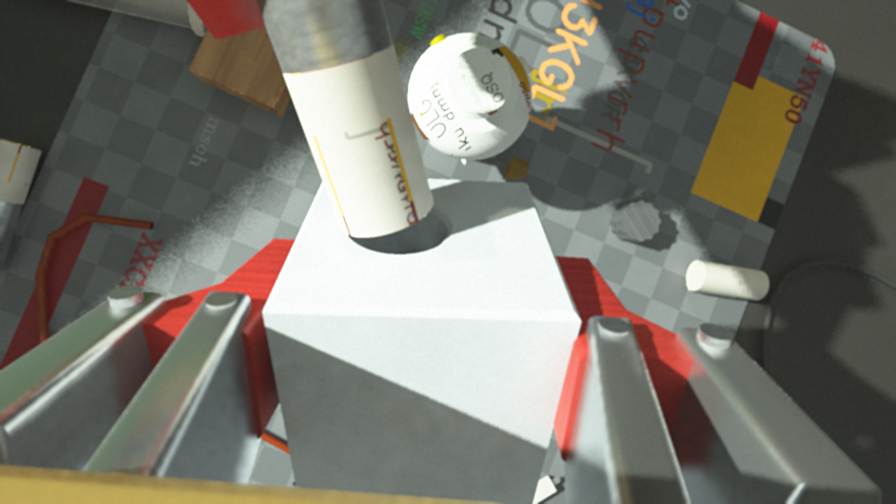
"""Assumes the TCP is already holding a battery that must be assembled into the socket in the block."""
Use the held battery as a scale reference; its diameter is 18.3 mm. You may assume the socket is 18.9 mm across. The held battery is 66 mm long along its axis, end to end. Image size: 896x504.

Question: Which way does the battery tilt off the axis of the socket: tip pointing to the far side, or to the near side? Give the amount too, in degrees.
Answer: 3.6° to the near side
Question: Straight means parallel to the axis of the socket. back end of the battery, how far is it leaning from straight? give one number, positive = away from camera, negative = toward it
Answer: +3.6°
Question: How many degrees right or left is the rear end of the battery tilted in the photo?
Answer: 15.2° left.
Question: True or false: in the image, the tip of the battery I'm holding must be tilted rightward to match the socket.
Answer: False
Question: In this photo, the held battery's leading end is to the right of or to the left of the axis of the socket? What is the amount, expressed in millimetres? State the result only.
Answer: 2.3 mm left
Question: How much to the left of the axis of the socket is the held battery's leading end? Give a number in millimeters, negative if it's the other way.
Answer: 2.3
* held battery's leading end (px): (387, 214)
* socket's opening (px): (399, 225)
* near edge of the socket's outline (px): (400, 252)
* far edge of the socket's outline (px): (399, 203)
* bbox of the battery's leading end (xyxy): [341, 192, 433, 238]
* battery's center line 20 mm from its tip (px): (355, 111)
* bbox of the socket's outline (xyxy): [350, 203, 447, 252]
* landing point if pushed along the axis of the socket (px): (387, 224)
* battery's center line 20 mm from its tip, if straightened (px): (386, 109)
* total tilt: 15.6°
